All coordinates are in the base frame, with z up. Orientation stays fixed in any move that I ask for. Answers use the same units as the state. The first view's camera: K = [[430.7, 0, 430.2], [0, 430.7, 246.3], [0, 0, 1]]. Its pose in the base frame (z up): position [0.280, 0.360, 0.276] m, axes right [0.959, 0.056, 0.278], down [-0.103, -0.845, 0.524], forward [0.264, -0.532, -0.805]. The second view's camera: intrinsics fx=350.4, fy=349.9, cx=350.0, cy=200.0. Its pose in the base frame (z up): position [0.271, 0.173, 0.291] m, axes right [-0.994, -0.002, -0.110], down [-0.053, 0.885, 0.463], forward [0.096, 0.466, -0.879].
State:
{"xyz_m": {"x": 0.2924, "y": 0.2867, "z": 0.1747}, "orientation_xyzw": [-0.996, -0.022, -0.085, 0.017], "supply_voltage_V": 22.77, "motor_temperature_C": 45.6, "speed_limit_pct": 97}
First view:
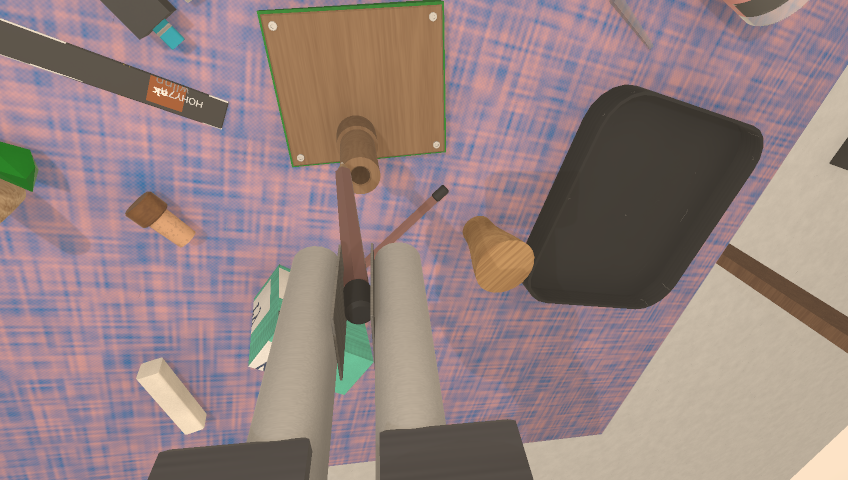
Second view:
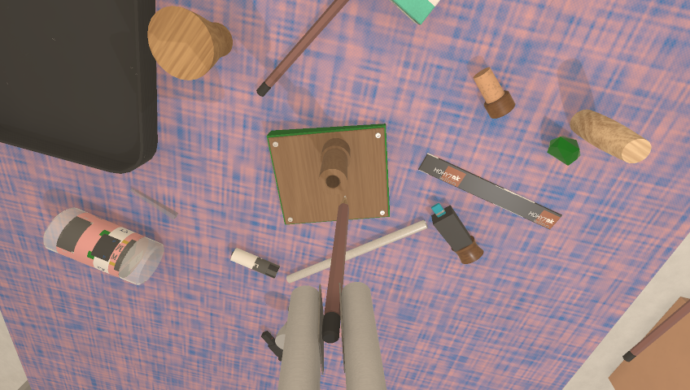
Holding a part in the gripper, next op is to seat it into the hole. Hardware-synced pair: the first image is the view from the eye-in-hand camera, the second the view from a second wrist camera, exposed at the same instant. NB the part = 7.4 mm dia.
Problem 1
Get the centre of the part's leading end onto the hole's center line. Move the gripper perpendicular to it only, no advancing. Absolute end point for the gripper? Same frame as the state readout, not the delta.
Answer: {"x": 0.3009, "y": 0.2781, "z": 0.1755}
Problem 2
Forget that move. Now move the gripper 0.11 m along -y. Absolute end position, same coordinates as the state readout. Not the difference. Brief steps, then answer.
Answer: Now at {"x": 0.2924, "y": 0.2867, "z": 0.1747}
Move by {"x": 0.0000, "y": -0.1100, "z": 0.0000}
x: 0.2924 + 0.0000 = 0.2924
y: 0.2867 - 0.1100 = 0.1767
z: 0.1747 + 0.0000 = 0.1747
Final answer: {"x": 0.2924, "y": 0.1767, "z": 0.1747}
